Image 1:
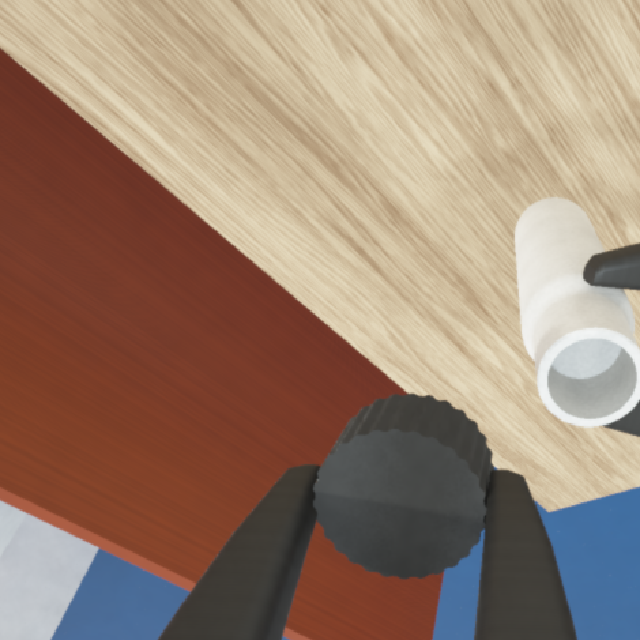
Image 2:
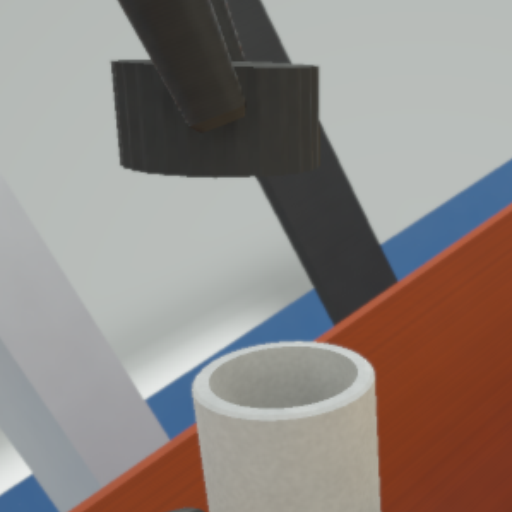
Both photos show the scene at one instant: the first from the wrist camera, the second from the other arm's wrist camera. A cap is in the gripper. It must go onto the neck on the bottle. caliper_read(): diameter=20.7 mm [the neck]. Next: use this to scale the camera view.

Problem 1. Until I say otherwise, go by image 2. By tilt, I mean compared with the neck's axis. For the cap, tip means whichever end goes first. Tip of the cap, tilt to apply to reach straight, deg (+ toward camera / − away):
-4°
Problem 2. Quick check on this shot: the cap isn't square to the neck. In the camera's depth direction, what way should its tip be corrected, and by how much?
Away from the camera, 4°
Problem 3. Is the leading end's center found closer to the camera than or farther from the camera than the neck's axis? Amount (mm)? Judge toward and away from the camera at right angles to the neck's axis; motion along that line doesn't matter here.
Farther, 31.9 mm
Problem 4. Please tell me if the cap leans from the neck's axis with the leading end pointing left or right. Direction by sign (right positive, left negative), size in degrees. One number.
-3
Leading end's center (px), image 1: (415, 465)
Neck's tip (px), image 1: (592, 379)
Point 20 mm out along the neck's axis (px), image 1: (606, 433)
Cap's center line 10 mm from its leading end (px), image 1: (403, 497)
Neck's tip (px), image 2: (284, 375)
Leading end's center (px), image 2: (222, 164)
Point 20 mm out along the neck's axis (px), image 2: (268, 202)
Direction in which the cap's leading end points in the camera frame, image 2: [-0.03, 0.93, 0.37]
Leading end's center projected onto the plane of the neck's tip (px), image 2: (236, 288)
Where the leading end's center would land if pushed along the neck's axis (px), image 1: (425, 413)
